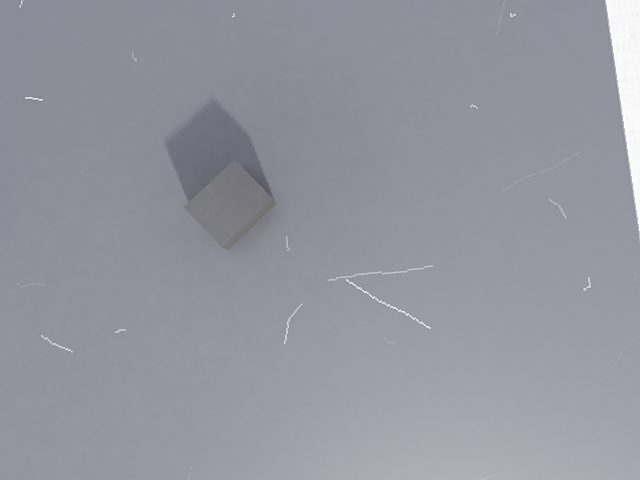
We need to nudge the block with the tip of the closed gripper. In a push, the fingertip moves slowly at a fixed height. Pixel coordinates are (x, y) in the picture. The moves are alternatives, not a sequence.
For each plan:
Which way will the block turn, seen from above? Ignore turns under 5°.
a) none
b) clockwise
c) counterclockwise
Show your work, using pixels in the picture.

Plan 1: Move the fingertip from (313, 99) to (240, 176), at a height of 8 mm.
Center of mass: (231, 205)
Looking along the push, its line passes 6 mm right of the center of mass.
Pushing on the right turns it counterclockwise.
Answer: c

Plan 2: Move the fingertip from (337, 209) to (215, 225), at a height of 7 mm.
Center of mass: (231, 205)
Looking along the push, its line passes 7 mm left of the center of mass.
Pushing on the left turns it clockwise.
Answer: b

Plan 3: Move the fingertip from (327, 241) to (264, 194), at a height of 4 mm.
Center of mass: (231, 205)
Looking along the push, its line passes 13 mm right of the center of mass.
Pushing on the right turns it counterclockwise.
Answer: c
